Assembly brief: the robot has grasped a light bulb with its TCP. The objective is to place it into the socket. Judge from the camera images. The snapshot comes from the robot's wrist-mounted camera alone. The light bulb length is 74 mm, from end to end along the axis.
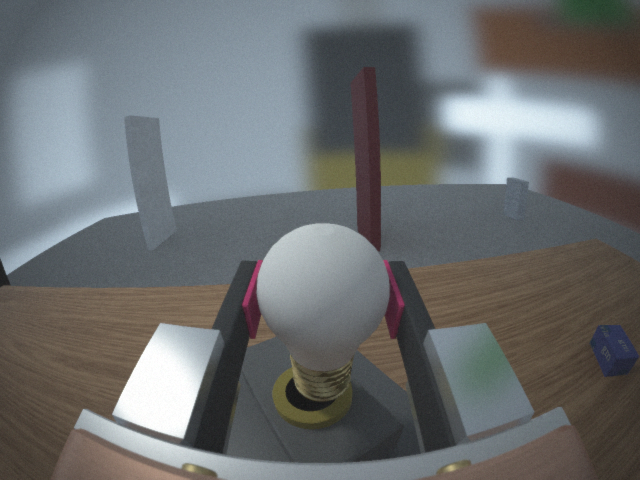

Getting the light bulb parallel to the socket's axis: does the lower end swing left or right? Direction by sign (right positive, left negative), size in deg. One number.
+3
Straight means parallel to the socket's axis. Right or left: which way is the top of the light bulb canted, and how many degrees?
Right, 3 degrees
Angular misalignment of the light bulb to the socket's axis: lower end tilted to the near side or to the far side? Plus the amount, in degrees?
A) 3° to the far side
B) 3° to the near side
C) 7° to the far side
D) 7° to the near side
C
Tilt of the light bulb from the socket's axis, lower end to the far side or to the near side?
Far side
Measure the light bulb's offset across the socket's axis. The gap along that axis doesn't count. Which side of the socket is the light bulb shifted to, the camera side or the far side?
The camera side, 3 mm.
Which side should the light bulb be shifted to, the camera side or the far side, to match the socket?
The far side, 3 mm.
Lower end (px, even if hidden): [321, 378]
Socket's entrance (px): [311, 389]
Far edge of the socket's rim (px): [309, 370]
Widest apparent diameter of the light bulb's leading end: 52 px
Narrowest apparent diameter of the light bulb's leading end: 42 px
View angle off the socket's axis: 37°
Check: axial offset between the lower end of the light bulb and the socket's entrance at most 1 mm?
No
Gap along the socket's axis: 11 mm
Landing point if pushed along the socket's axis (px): [323, 392]
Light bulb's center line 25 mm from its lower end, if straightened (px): [317, 340]
